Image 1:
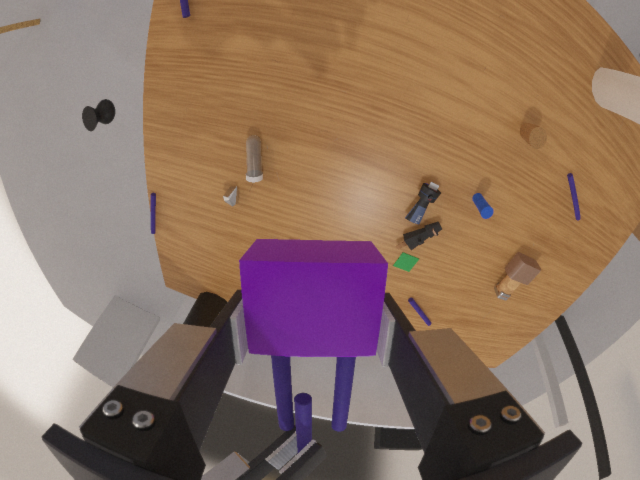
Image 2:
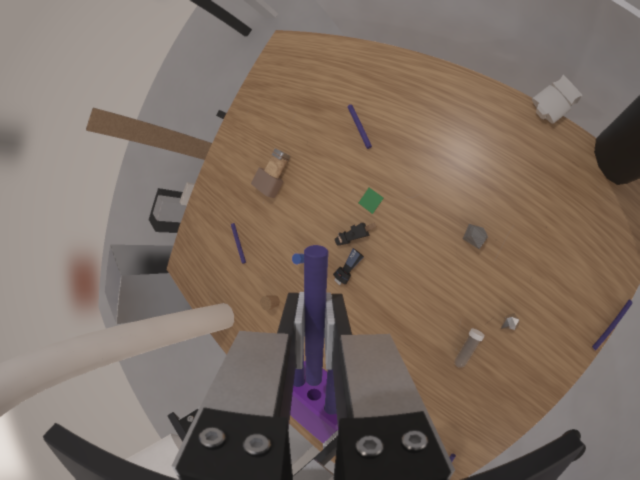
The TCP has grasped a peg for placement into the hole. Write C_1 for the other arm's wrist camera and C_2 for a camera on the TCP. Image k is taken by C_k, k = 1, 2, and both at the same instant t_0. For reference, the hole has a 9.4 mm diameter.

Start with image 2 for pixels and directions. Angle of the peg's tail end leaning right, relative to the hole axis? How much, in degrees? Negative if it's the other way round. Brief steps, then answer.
Tip at [313, 379]
50 mm back along its center line: [314, 315]
If it were straight, that would be at [314, 315]
The difference has a component of 0.0 px left
At about 2.36 px/mm, that's 0.0 / 2.36 = 0.0 mm
Its tail end leans asin(0.0 / 50) = 0° that way
Answer: 0

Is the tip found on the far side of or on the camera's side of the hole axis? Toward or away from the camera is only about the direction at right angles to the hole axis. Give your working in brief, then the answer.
Image 2: tip at [313, 379], hole at [314, 394]
Image 1: tip at [303, 398], hole at [313, 346]
Let g be the gap along the axis, d the offset away from image 2's camera, and s the offset to the right in image 2
s ≈ -0.3 mm
In image 2 it looks 8.4 mm out along the axis: 0.5 g + 0.87 d = 8.4
In image 1 it looks 26.9 mm out along the axis: 0.79 g - 0.44 d - 0.42 s = 26.9
Solving: g = 29.7 mm, d = -7.4 mm
Answer: Camera's side
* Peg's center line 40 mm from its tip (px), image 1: [304, 440]
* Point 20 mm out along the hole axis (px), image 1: [313, 377]
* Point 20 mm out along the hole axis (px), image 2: [314, 378]
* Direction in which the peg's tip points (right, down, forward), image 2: [-0.03, 0.90, 0.44]
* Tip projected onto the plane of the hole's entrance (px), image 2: [313, 404]
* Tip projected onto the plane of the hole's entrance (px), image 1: [302, 353]
